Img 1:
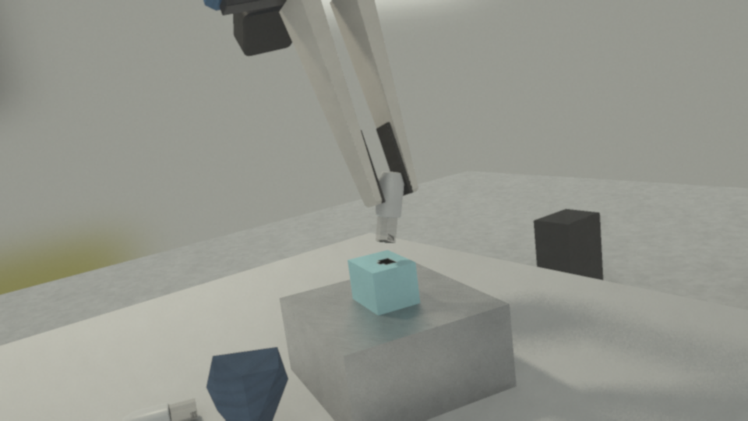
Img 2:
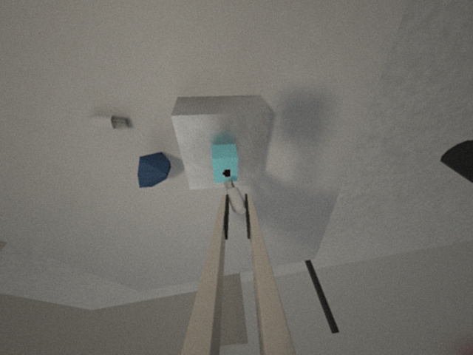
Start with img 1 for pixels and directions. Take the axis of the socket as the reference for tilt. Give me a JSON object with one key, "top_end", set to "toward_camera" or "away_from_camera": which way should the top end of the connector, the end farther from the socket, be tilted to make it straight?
{"top_end": "toward_camera"}

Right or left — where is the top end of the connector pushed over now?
It is pushed over to the right.

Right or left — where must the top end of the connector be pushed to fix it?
It must be pushed to the left.
